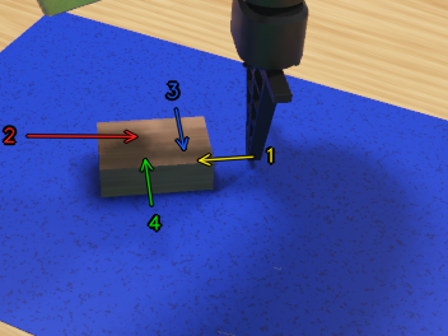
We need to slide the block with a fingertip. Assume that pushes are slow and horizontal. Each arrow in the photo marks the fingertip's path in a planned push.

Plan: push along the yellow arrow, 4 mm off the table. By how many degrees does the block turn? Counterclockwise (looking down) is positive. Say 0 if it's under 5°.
0
